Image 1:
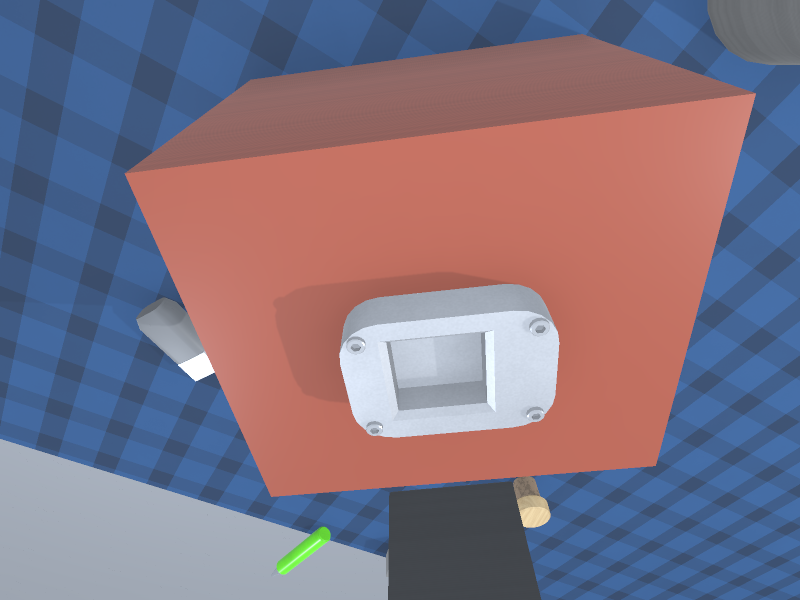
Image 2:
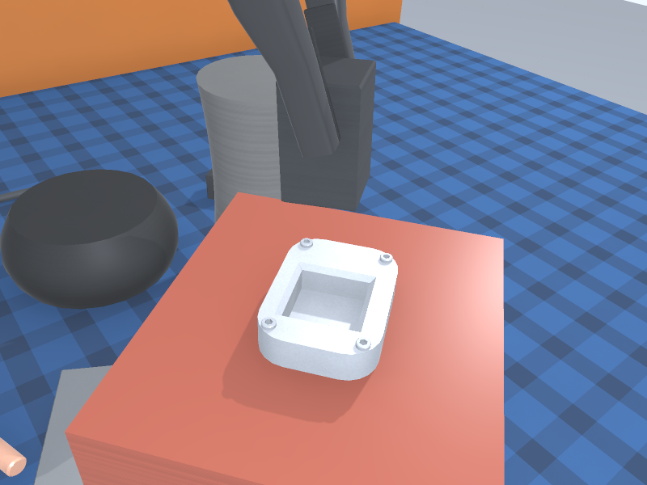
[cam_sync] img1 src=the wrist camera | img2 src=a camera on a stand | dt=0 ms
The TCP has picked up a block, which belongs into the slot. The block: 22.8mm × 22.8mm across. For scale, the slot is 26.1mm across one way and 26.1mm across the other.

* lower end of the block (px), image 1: [454, 521]
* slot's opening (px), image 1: [439, 378]
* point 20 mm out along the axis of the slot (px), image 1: [445, 436]
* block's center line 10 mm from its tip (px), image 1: [459, 572]
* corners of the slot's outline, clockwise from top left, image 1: [386, 347], [486, 337], [488, 407], [398, 415]
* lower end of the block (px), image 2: [327, 189]
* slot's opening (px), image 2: [327, 294]
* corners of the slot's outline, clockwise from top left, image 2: [302, 265], [370, 278], [356, 327], [281, 311]
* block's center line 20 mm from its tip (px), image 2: [327, 129]
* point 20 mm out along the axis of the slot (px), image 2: [330, 249]
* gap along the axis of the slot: 43.3 mm
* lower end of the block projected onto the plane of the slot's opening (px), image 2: [321, 293]
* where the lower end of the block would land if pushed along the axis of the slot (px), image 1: [438, 372]
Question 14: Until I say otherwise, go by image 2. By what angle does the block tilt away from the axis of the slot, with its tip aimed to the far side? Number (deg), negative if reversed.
-1
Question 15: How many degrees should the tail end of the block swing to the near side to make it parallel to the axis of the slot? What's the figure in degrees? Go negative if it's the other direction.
1
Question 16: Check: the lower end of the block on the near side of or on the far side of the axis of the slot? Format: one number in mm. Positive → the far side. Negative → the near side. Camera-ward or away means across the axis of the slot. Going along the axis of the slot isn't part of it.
0.4
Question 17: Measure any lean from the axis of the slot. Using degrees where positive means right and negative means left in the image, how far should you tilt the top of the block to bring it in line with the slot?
3°
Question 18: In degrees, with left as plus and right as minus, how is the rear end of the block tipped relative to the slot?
+3°
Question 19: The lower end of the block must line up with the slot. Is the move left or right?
right
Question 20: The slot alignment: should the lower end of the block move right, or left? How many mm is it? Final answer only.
right, 2.4 mm
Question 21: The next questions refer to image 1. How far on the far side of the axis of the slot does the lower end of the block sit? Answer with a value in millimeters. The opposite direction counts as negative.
-2.4
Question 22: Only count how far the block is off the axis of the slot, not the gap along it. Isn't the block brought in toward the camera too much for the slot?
Yes
